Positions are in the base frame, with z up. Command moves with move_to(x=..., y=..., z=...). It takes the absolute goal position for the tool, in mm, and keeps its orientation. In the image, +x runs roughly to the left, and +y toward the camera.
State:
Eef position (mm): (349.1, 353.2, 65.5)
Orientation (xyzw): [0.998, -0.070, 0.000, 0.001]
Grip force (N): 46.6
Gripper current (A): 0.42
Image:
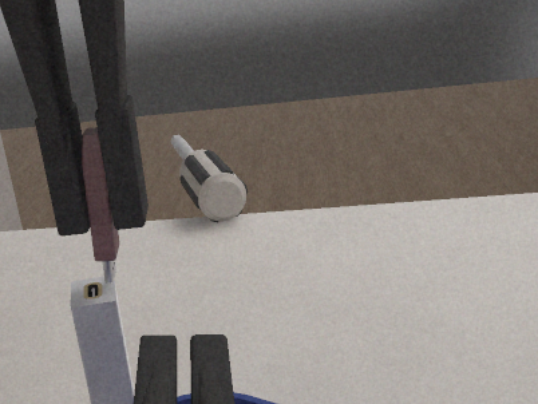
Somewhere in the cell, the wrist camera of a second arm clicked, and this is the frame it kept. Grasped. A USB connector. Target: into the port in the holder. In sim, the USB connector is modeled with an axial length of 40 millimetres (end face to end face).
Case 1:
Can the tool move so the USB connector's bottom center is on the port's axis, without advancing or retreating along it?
move_to(x=354.4, y=355.0, z=65.5)
